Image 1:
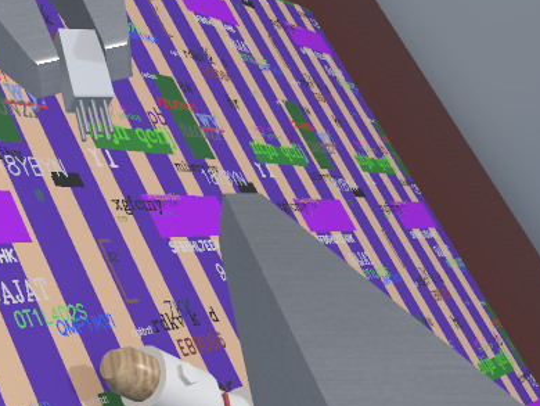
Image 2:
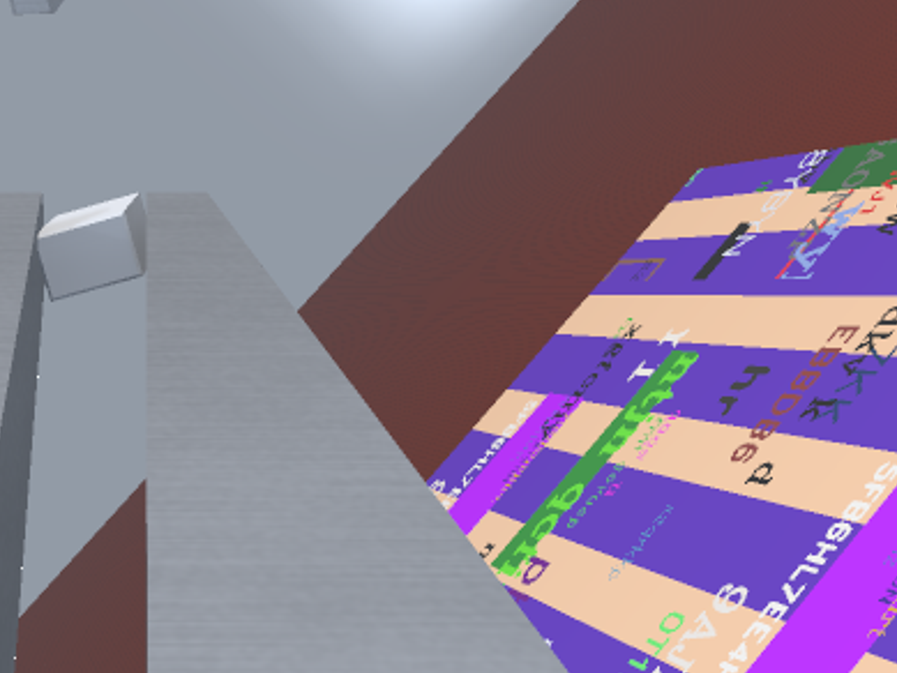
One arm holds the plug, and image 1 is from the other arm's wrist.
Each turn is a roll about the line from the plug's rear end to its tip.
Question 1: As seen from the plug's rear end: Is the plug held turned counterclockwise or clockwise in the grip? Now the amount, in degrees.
16° counterclockwise
